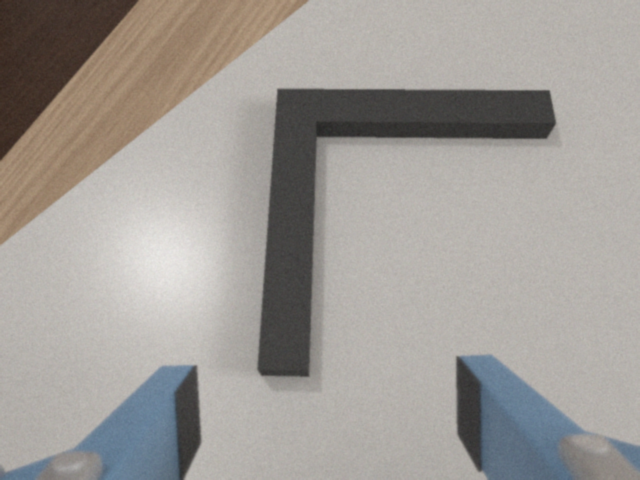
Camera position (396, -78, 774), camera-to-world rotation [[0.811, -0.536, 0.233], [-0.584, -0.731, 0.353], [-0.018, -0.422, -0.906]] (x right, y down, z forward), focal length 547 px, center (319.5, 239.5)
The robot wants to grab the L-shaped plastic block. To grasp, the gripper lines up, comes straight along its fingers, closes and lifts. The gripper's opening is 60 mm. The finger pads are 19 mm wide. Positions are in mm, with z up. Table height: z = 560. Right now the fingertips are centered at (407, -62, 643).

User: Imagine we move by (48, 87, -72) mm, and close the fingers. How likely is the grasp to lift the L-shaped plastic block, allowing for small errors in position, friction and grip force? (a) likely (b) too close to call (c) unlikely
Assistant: a

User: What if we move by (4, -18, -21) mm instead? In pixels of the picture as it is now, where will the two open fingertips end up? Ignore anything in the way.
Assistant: (266, 462) and (497, 454)

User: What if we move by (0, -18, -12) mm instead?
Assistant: (247, 472) and (494, 463)

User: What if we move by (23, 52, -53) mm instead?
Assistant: (213, 269) and (377, 263)
